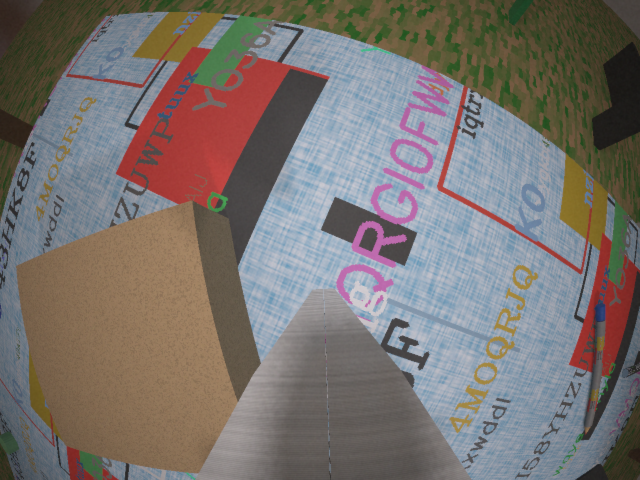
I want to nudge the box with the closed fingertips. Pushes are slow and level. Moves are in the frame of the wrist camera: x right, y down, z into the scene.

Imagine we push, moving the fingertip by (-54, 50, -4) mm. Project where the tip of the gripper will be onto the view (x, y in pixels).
(210, 391)

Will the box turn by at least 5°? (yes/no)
yes

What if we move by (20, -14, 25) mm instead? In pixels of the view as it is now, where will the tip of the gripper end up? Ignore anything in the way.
(362, 256)

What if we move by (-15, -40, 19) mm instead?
(293, 204)

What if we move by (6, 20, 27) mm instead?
(334, 319)

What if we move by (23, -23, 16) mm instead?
(371, 238)

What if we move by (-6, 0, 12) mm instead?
(311, 288)

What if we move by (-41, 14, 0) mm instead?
(231, 322)
